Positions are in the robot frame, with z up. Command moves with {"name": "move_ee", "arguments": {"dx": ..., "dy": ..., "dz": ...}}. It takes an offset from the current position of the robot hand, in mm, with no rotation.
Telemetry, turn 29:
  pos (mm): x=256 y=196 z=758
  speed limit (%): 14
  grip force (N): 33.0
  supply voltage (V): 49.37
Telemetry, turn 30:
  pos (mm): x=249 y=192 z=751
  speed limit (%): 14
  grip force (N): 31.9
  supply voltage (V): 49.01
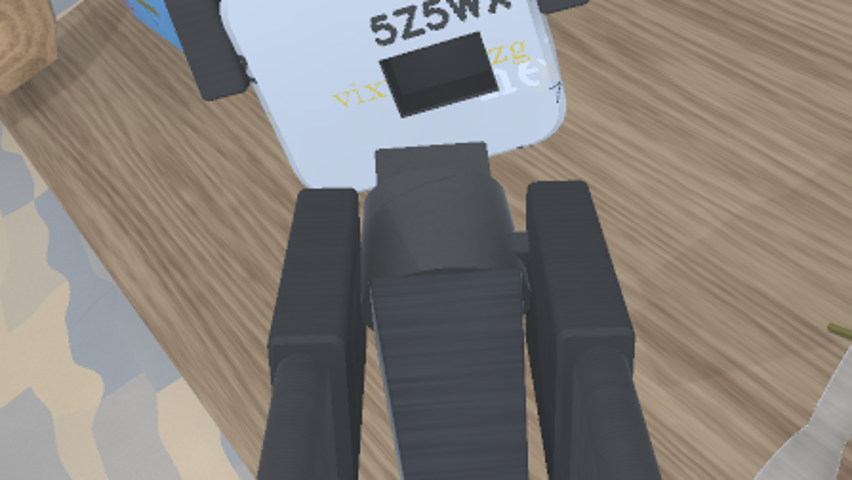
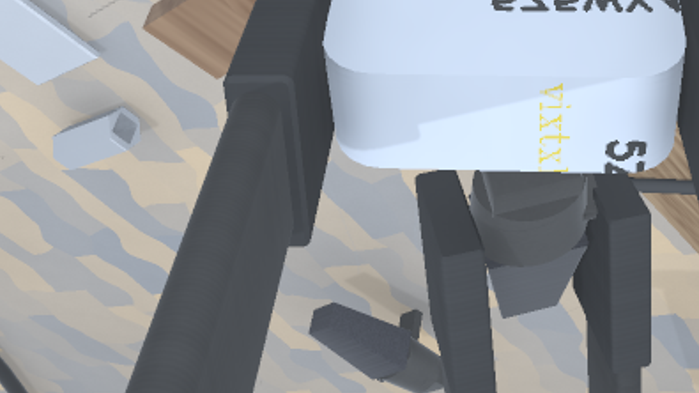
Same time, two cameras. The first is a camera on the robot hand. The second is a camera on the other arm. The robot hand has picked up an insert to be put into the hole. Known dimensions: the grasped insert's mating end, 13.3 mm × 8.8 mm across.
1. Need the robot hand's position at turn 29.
x=256 y=196 z=758
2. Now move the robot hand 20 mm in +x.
{"name": "move_ee", "arguments": {"dx": 20, "dy": 0, "dz": 0}}
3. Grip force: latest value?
31.9 N
